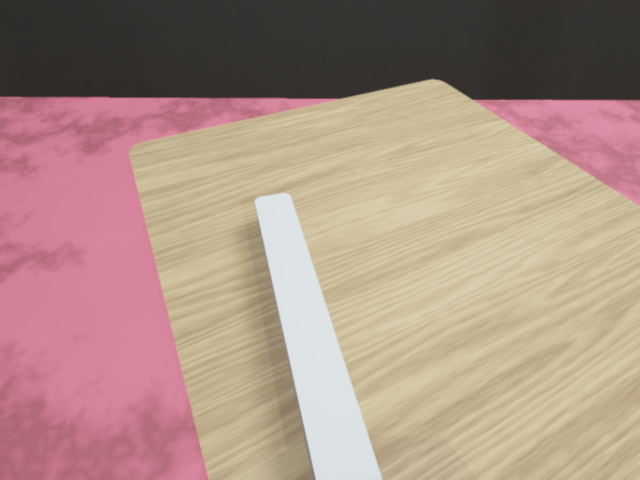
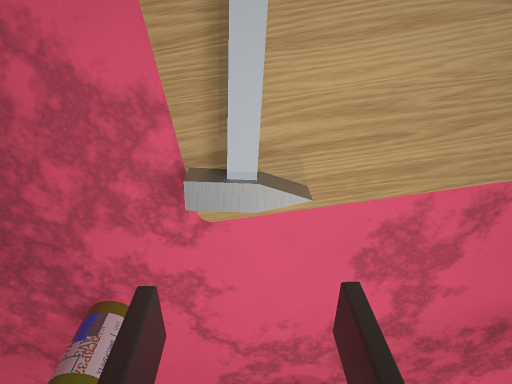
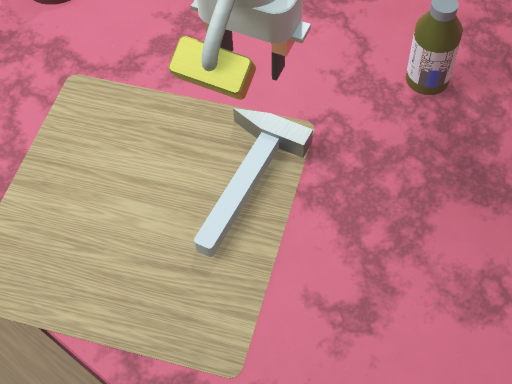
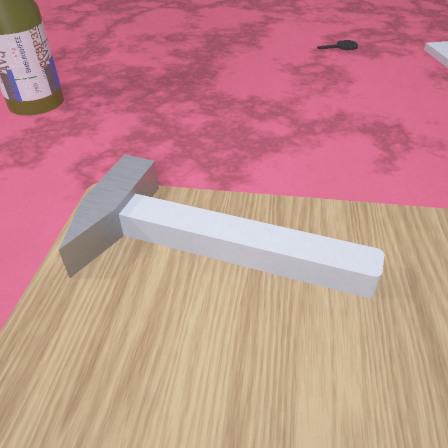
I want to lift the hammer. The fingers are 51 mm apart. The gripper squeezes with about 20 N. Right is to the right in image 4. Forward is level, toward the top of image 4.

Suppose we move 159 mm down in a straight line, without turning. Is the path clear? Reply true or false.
true
